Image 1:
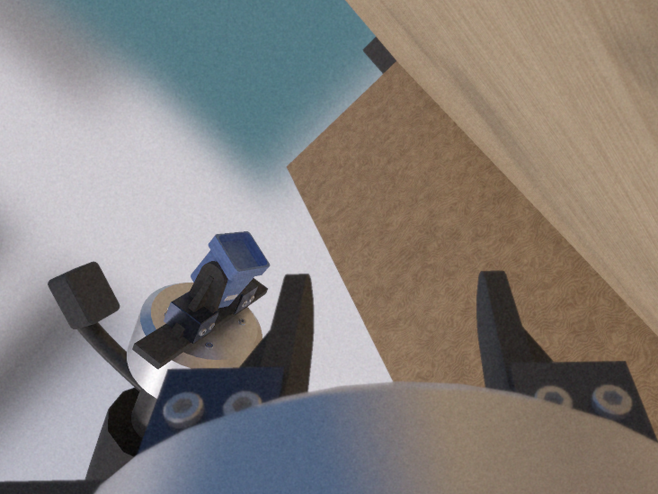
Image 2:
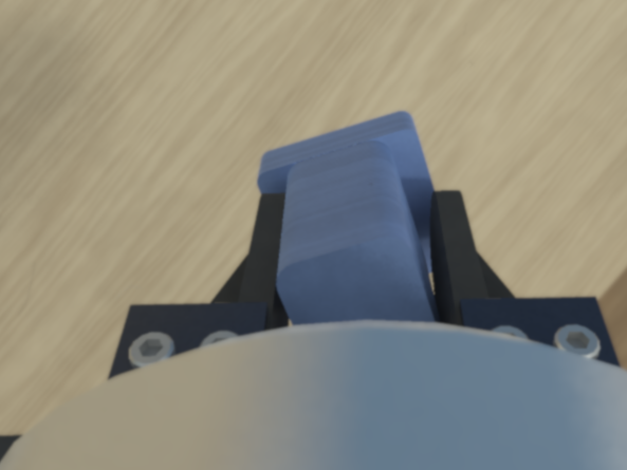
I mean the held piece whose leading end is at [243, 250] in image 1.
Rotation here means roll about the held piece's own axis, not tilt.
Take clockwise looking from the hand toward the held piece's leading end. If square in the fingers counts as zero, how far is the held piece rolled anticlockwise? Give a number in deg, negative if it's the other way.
17
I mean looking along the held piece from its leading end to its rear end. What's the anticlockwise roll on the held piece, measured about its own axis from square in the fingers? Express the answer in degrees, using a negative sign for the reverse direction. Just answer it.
-17
